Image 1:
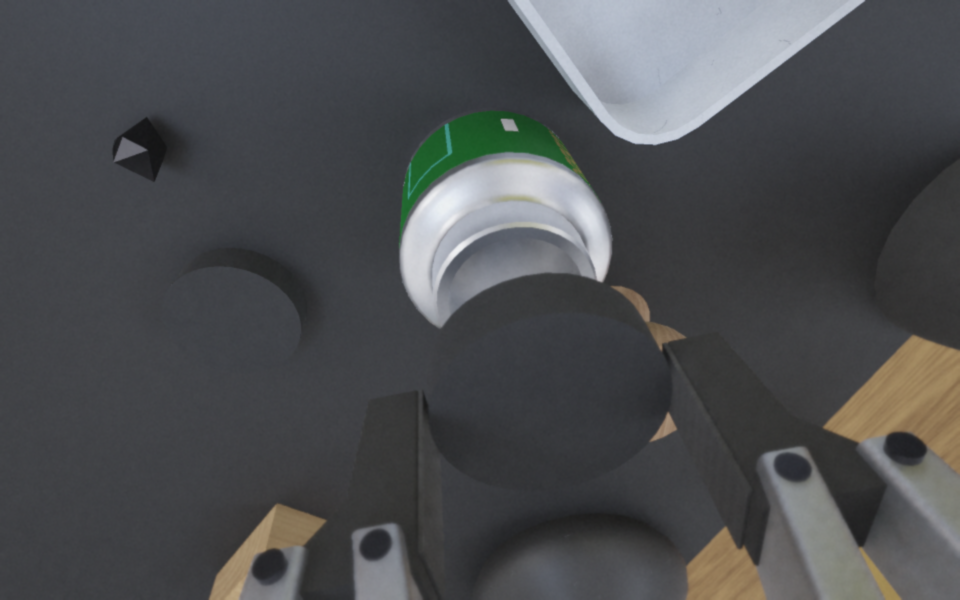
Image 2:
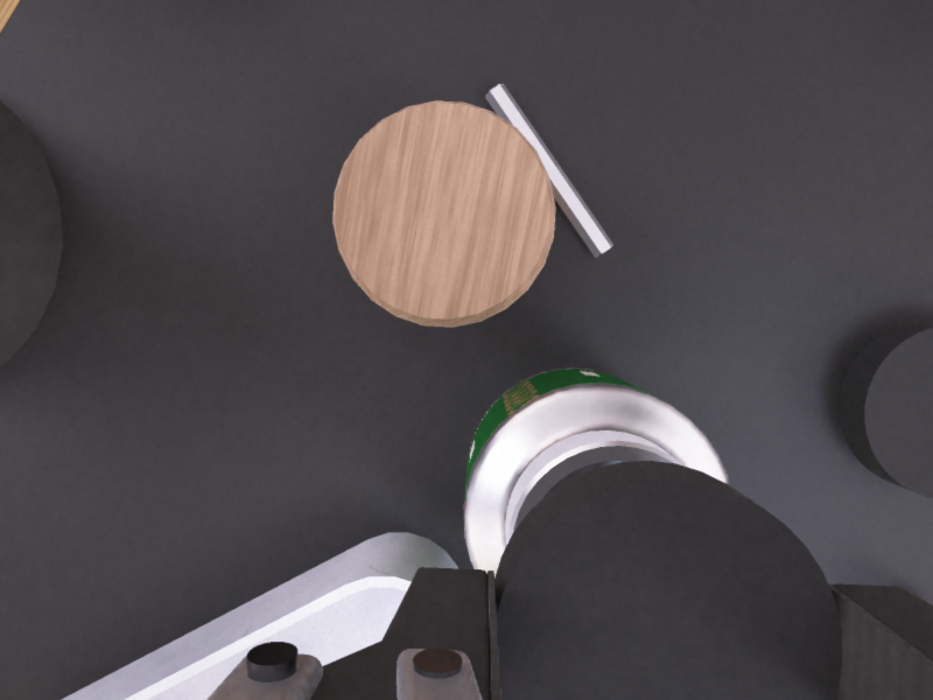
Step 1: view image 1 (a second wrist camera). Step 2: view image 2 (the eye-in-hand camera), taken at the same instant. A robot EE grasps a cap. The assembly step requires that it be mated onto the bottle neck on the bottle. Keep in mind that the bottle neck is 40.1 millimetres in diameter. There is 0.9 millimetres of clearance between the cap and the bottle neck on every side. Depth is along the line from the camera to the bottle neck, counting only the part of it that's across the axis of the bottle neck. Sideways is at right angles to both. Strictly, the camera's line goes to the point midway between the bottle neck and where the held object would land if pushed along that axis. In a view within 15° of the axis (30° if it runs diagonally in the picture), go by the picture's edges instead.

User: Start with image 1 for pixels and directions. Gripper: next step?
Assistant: Shift the cap 1.1 mm left. Then push it straight on.
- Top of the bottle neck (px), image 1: [516, 298]
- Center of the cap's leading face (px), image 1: [539, 366]
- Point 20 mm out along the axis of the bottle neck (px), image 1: [529, 350]
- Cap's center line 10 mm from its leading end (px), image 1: [548, 401]
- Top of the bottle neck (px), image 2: [615, 548]
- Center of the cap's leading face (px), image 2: [643, 611]
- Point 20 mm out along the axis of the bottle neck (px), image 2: [640, 592]
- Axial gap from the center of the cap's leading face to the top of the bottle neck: 26.0 mm
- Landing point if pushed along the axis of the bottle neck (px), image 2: [609, 550]
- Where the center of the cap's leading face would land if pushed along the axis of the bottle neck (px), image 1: [520, 296]
